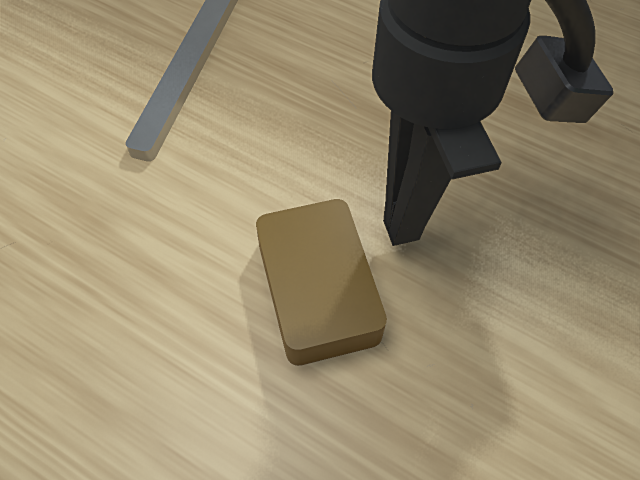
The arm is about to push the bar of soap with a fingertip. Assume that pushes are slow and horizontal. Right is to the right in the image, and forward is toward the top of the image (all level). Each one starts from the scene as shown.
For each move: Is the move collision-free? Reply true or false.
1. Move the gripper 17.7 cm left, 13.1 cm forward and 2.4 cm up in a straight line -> false
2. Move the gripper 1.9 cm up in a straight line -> true
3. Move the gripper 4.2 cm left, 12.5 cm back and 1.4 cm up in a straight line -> false
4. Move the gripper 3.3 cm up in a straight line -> true
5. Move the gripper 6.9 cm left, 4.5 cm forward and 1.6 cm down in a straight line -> false
